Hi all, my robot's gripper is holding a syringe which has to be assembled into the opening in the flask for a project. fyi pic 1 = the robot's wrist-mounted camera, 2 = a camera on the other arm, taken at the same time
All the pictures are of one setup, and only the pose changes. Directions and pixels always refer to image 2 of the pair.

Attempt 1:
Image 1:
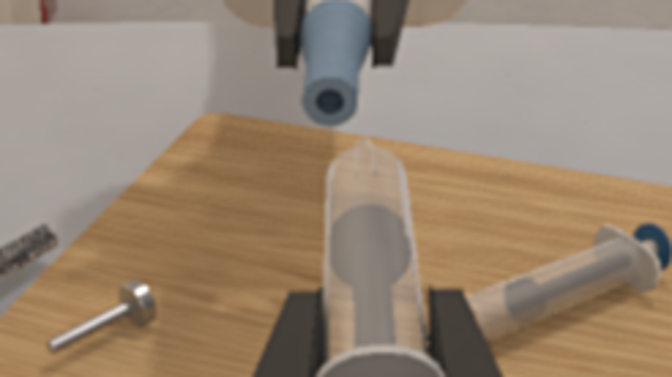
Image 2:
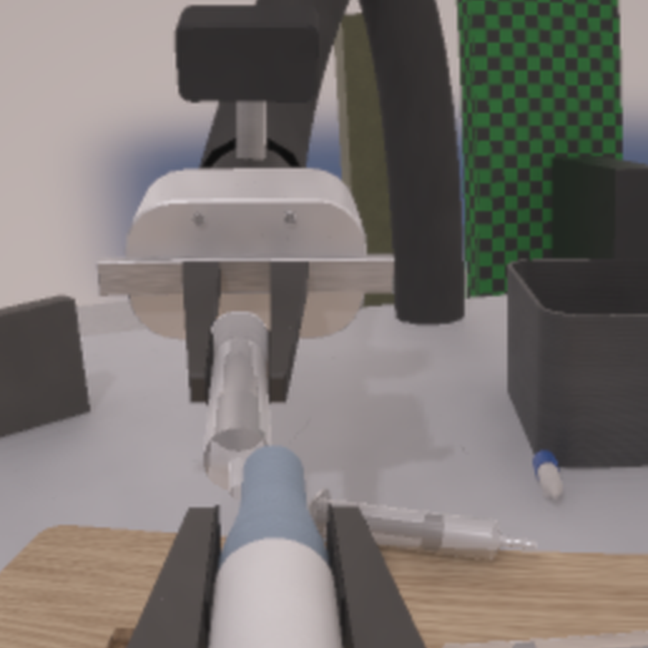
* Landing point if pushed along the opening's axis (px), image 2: [236, 505]

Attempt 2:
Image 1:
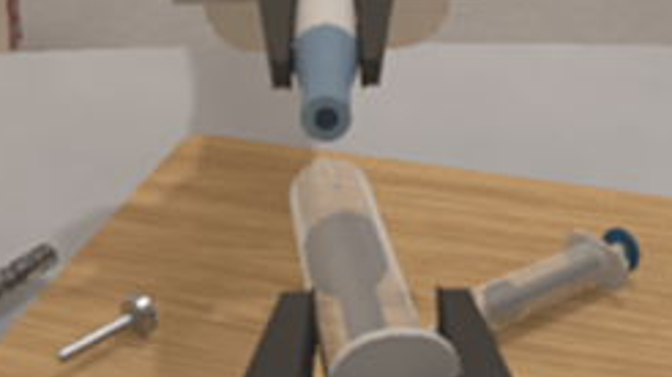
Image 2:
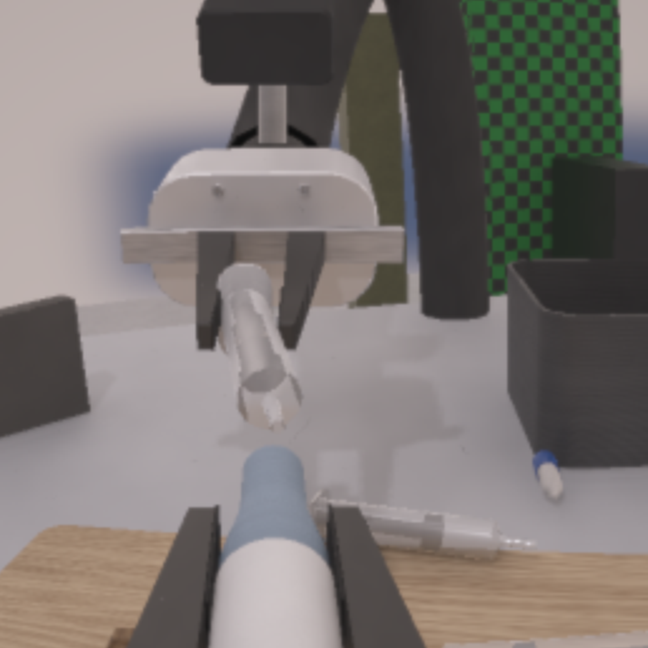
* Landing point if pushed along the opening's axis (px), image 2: [278, 470]

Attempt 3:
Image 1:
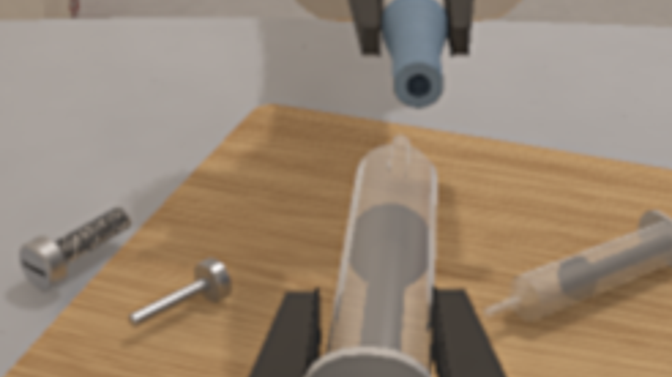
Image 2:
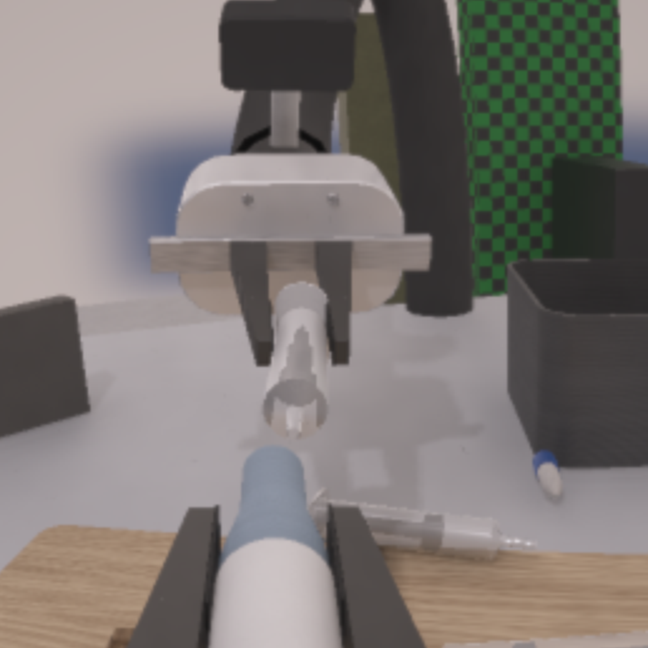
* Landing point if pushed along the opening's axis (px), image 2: [296, 482]

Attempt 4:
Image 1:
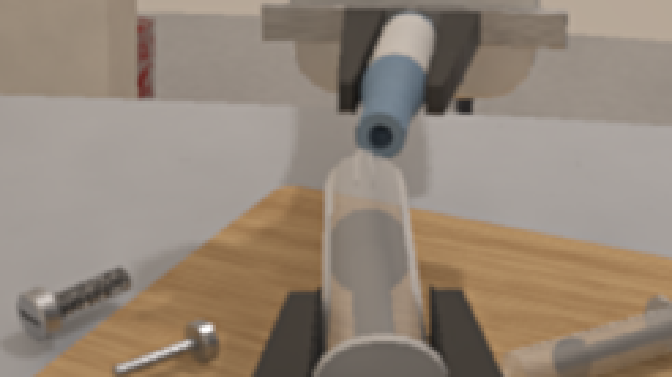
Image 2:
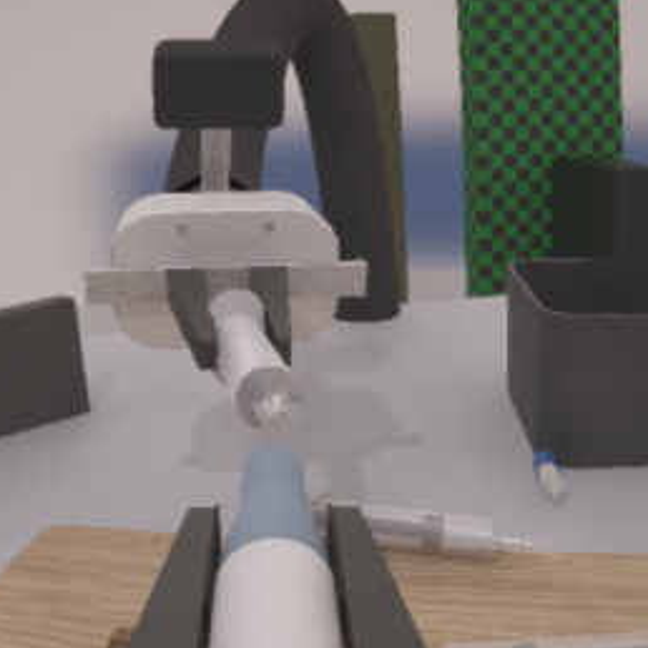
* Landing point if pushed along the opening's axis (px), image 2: [280, 457]

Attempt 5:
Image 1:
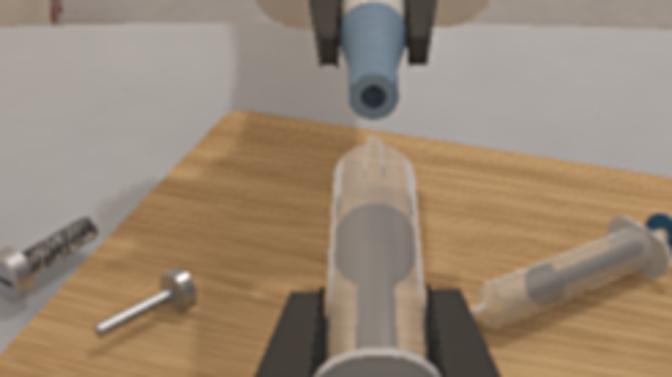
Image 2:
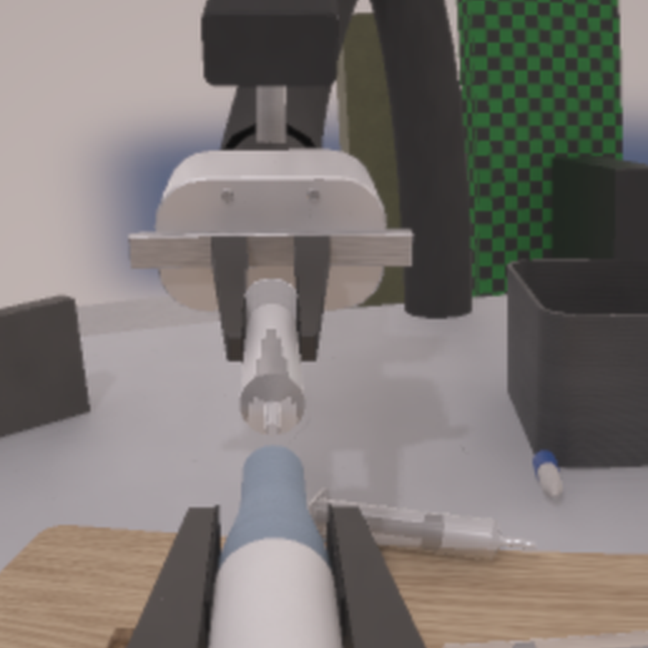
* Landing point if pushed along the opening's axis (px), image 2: [273, 473]
